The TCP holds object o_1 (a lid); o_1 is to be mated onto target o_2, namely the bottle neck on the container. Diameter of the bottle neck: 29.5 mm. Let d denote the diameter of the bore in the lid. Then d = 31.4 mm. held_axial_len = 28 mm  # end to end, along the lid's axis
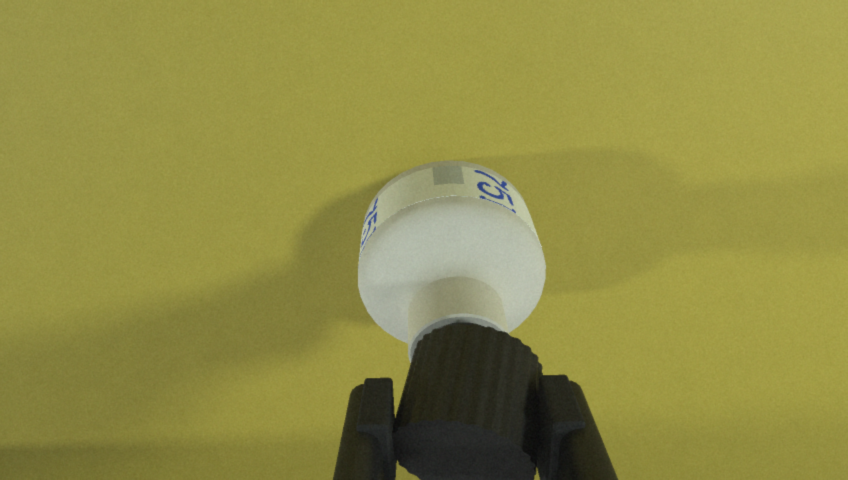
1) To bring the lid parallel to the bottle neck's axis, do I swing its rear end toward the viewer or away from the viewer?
Toward

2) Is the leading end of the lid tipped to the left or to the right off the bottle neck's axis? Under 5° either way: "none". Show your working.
Leading end at [477, 366]
20 mm back along its center line: [465, 432]
If it were straight, that would be at [486, 428]
The difference has a component of 20.9 px to the left
At about 4.05 px/mm, that's 20.9 / 4.05 = 5.2 mm
Its rear end leans asin(5.2 / 20) = 15° that way, so its leading end points to the right
Final answer: Right

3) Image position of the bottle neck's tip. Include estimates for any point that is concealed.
[460, 353]

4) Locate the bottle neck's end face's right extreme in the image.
[509, 347]

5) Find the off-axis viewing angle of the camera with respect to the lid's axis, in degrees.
55°

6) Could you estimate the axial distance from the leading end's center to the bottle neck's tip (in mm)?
5.0 mm

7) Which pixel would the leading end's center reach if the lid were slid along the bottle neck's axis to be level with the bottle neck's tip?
[475, 352]

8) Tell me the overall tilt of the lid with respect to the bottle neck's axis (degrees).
16°
